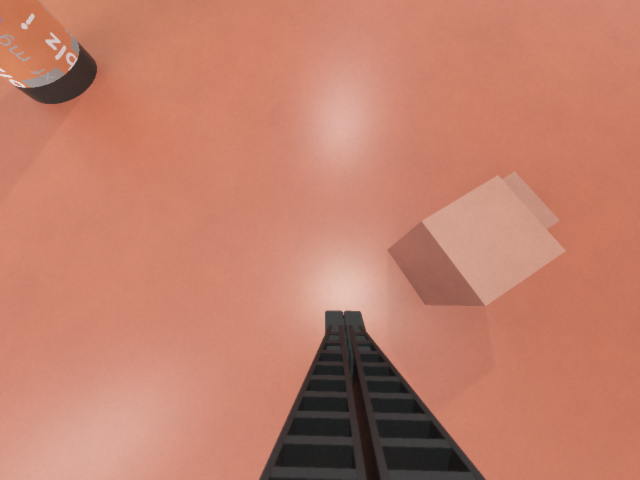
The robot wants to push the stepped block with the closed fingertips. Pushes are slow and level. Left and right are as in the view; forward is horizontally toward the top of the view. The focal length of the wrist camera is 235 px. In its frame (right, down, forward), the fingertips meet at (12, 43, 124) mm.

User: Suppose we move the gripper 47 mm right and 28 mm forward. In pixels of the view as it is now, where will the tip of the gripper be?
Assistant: (425, 268)

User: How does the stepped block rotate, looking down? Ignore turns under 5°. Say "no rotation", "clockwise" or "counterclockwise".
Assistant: no rotation
